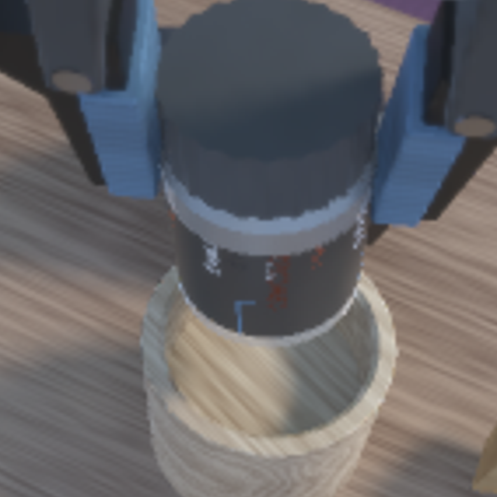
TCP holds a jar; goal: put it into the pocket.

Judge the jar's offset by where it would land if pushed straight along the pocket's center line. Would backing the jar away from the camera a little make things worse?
Yes
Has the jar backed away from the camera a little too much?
Yes
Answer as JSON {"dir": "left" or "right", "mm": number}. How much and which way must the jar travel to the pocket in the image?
{"dir": "right", "mm": 1.6}
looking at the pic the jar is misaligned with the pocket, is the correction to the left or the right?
to the right
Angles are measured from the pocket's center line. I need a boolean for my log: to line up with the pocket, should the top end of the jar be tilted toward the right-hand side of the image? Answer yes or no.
yes
